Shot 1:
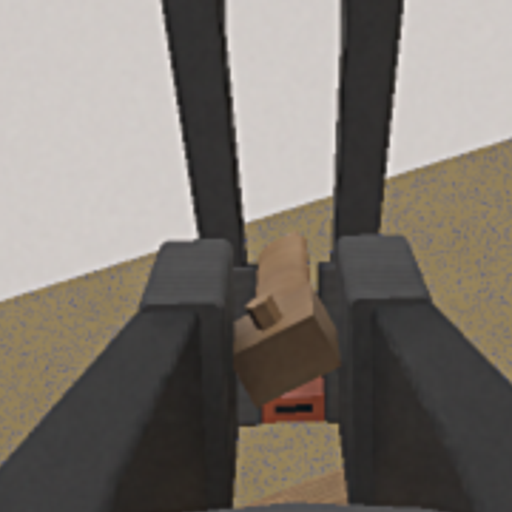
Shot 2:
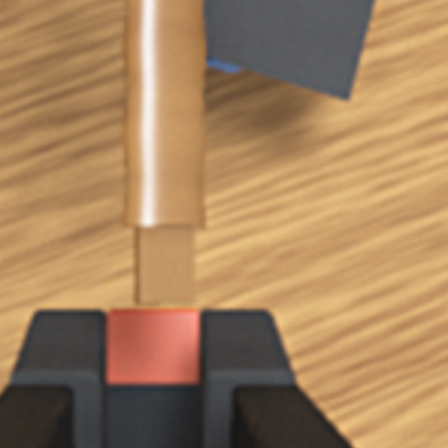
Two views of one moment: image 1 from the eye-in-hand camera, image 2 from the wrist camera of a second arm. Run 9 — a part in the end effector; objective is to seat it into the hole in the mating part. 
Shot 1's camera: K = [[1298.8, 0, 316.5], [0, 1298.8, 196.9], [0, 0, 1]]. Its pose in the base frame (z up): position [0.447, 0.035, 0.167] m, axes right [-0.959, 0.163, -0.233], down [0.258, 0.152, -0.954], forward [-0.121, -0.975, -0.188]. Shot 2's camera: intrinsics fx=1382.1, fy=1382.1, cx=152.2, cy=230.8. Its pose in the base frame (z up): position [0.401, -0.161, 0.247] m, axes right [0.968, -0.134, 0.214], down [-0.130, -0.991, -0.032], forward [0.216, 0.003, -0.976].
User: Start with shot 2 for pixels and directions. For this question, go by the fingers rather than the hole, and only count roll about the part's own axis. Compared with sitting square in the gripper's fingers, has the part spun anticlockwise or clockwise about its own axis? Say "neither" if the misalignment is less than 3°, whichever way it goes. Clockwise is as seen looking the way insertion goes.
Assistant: anticlockwise

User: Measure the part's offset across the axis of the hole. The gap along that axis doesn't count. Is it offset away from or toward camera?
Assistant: Toward

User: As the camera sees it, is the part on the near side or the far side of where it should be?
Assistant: the near side

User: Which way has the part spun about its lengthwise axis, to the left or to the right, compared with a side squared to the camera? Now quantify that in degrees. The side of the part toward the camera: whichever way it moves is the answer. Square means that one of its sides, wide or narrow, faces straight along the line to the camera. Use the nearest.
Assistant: right, 27°

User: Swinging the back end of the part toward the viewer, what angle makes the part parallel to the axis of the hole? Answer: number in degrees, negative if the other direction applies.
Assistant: 0

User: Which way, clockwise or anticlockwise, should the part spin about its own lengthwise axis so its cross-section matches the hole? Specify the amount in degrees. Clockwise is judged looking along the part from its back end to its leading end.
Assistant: clockwise, 27°
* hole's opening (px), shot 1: [293, 408]
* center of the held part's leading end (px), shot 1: [282, 240]
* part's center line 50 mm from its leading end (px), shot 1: [284, 342]
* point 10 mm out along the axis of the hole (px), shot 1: [294, 432]
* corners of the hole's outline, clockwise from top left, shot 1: [273, 405], [312, 404], [313, 412], [274, 413]
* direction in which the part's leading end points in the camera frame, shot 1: [-0.03, -0.22, 0.98]
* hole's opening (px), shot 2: [152, 308]
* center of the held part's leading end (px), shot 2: [165, 305]
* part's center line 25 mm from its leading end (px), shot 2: [164, 36]
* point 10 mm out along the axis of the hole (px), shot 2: [152, 220]
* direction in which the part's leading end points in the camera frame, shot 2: [0.00, 1.00, -0.06]
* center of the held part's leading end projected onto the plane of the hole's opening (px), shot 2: [165, 306]
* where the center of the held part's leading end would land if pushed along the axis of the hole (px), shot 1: [282, 240]
